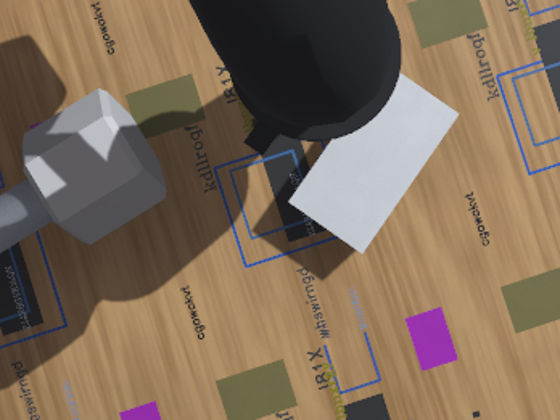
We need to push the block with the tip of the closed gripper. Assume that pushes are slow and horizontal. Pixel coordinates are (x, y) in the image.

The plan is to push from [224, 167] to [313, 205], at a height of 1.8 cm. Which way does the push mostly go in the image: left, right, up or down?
right

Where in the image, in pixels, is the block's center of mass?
[373, 156]

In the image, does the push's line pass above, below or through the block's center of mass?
Below it

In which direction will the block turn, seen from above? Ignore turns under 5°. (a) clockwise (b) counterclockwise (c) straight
b
